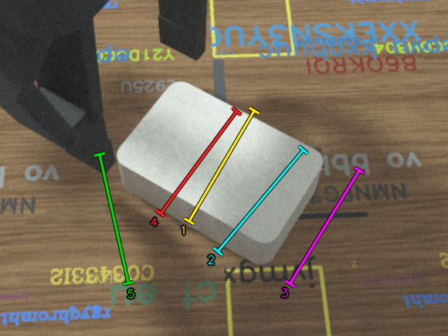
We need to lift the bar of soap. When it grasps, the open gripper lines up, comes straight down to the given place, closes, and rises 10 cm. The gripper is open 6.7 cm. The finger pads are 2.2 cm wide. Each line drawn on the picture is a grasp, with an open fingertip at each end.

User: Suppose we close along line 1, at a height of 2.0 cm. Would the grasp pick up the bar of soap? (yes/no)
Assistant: yes
